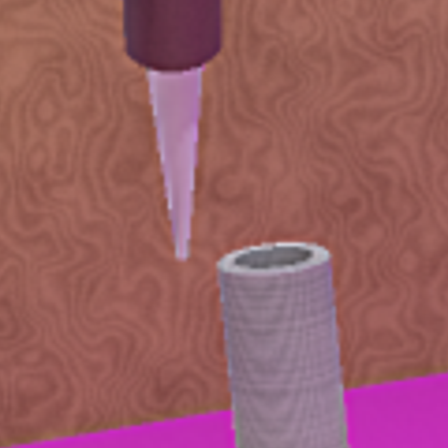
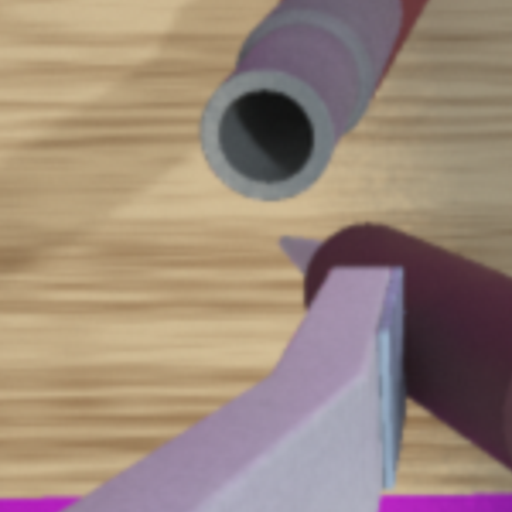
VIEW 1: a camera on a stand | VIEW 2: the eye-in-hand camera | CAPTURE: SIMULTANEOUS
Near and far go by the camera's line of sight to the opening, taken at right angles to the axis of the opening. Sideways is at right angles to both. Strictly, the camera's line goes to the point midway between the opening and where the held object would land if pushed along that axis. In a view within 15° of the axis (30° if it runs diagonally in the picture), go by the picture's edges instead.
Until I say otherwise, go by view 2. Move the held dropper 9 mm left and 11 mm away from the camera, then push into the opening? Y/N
No. That move goes the wrong way. Swing the held dropper's tail end 14° left and 17° away from the camera, pivoting on its tip. Shift the held dropper 9 mm left and 11 mm towards the camera. Then guide it straight in.
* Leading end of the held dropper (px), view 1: [182, 256]
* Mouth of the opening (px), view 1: [273, 257]
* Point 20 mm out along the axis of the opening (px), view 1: [261, 138]
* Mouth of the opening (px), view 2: [266, 136]
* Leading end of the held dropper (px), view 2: [285, 242]
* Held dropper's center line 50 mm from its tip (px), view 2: [389, 300]
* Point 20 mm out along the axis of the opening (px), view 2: [244, 170]
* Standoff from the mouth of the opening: 2 mm
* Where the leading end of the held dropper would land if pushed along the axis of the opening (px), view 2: [286, 239]
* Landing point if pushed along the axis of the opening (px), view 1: [183, 265]

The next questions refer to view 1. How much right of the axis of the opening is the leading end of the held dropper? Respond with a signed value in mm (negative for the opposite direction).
-15

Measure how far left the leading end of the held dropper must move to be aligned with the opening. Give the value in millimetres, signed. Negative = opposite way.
-15
